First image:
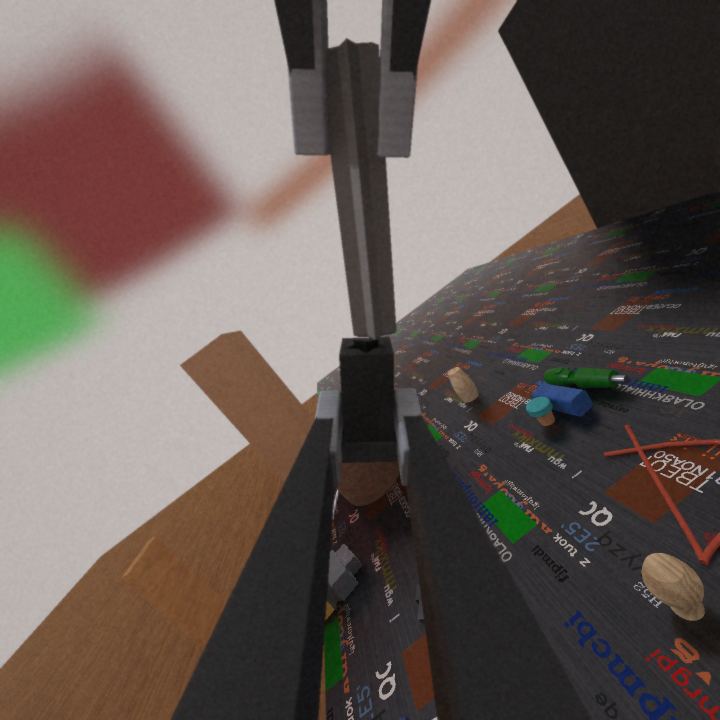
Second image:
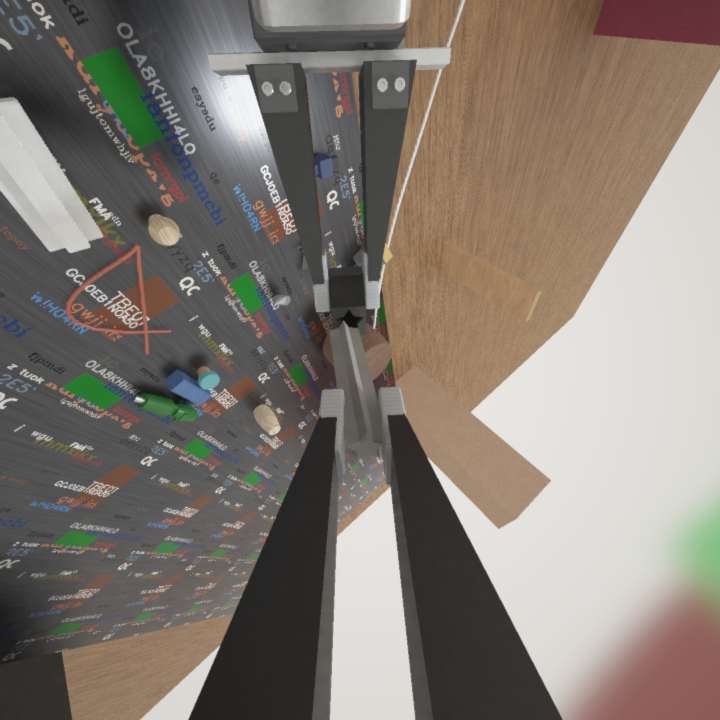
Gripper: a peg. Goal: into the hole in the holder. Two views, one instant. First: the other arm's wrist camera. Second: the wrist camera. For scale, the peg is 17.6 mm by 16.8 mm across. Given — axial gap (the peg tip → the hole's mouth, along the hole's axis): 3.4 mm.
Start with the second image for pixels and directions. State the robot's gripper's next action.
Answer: Tilt the peg's rear end 4° left and 5° away from the camera, pivoting on its tip. Move the peg 4 mm right and 5 mm towards the camera. Then push it straight in.
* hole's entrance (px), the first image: [366, 345]
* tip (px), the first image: [375, 333]
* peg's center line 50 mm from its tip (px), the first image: [362, 198]
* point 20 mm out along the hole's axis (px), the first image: [364, 295]
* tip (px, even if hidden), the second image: [343, 332]
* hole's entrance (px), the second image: [349, 322]
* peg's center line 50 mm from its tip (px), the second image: [354, 385]
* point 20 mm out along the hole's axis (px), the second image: [351, 342]
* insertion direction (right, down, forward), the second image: [-0.08, -0.68, 0.73]
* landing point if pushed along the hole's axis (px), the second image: [343, 329]
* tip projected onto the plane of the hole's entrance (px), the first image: [375, 341]
